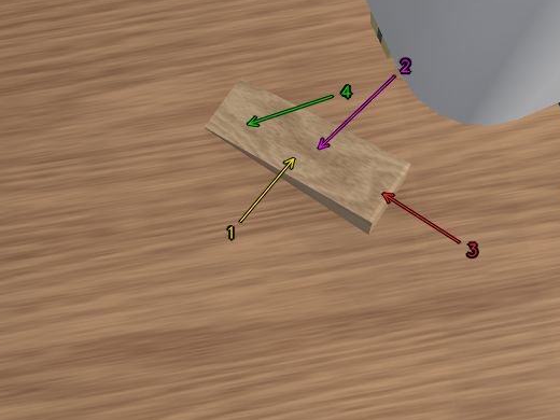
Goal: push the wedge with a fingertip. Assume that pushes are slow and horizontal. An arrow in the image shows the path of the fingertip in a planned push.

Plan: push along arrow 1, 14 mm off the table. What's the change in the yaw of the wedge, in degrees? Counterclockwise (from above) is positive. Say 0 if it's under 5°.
-19
